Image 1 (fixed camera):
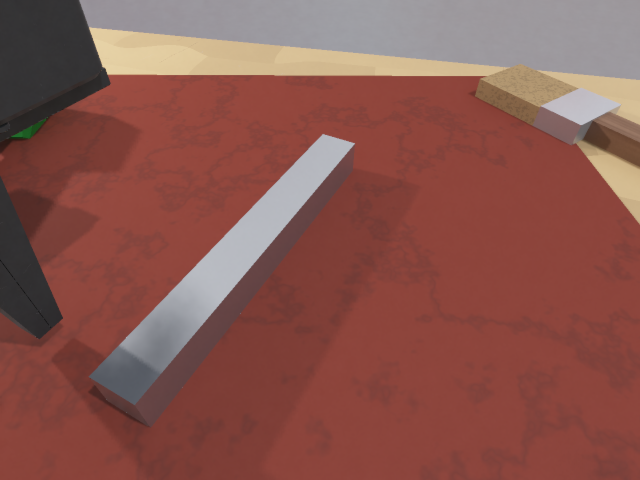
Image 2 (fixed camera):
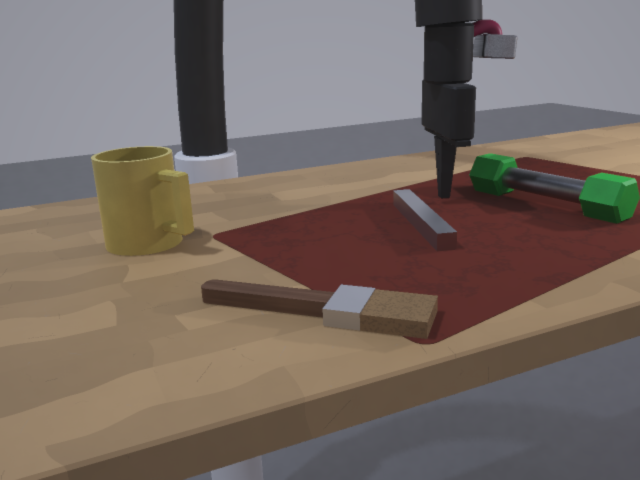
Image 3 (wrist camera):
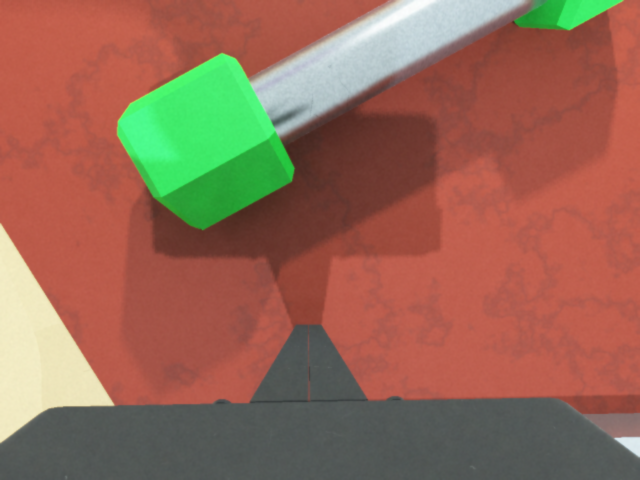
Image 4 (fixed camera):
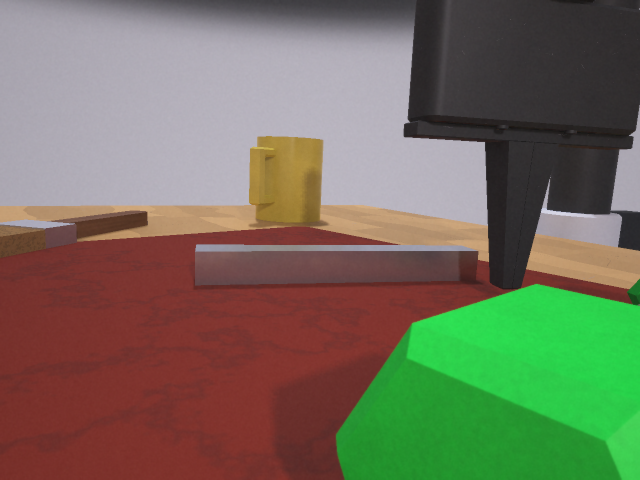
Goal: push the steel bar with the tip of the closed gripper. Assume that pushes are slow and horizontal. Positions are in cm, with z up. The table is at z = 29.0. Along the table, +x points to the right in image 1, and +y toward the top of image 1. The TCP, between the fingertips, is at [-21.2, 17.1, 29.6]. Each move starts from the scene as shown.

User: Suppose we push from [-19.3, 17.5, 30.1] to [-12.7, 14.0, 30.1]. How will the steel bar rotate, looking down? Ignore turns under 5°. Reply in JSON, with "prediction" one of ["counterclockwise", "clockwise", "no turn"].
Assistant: {"prediction": "counterclockwise"}

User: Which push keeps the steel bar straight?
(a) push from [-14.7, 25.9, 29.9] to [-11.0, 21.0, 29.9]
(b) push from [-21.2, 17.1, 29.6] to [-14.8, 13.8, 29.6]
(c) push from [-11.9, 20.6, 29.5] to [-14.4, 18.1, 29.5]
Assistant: (c)

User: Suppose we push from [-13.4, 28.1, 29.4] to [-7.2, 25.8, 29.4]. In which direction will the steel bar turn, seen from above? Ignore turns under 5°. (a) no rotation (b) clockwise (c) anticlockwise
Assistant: b

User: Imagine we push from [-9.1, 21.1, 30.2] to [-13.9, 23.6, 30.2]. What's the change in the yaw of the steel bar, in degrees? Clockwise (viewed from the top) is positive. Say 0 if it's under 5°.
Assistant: -19

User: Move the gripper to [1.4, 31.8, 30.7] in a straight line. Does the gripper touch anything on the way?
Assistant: Yes

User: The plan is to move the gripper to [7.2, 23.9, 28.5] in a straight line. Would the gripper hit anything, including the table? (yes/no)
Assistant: yes
